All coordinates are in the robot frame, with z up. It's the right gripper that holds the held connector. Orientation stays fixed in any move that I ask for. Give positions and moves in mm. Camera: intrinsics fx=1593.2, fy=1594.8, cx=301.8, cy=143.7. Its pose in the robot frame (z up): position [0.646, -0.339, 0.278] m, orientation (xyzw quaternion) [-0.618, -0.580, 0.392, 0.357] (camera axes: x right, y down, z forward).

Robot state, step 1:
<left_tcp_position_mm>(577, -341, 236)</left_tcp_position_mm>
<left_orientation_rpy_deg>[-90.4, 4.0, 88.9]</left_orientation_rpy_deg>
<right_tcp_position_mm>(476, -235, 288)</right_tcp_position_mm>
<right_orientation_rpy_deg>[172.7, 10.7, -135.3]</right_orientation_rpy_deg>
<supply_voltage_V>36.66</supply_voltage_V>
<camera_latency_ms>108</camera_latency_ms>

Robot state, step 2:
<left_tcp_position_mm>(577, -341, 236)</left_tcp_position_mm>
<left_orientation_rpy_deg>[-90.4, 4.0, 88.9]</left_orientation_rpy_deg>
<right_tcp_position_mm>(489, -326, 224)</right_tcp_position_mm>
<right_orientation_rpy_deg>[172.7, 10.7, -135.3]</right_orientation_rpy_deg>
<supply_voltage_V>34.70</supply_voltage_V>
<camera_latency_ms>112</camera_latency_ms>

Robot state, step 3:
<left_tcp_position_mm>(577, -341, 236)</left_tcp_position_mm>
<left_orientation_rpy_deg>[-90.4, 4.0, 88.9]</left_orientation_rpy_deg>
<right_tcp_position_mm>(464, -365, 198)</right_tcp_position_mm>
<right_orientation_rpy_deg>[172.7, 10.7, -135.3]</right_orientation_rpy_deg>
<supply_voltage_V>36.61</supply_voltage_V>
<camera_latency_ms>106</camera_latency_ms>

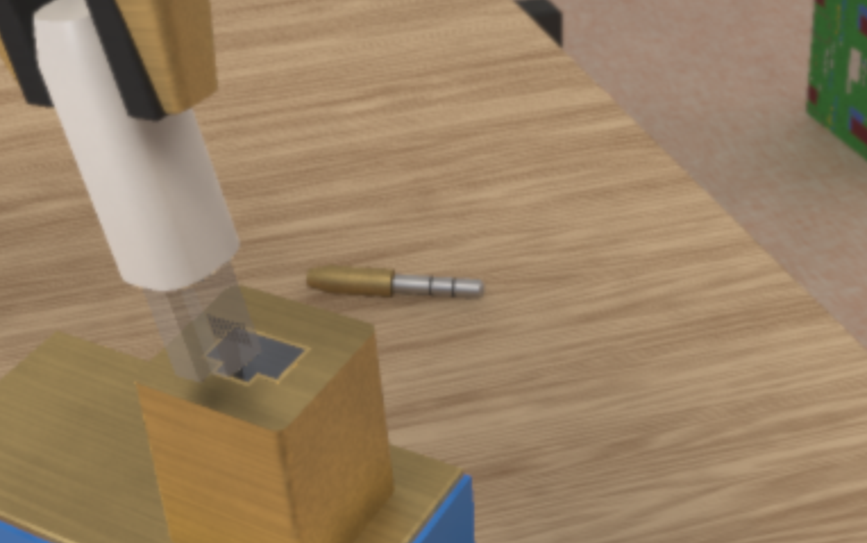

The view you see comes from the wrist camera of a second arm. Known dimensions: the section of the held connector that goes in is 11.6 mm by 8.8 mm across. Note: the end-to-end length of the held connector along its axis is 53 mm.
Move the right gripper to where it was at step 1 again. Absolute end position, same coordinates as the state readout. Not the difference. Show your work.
Now at (464, -365, 198)
Move by (12, 130, 90)
x: 464 + 12 = 476
y: -365 + 130 = -235
z: 198 + 90 = 288
So: (476, -235, 288)
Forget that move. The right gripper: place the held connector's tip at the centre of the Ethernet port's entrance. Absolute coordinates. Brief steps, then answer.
Now at (464, -365, 198)
Move by (-7, 5, -4)
x: 464 - 7 = 457
y: -365 + 5 = -360
z: 198 - 4 = 194
So: (457, -360, 194)
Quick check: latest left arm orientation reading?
[-90.4, 4.0, 88.9]
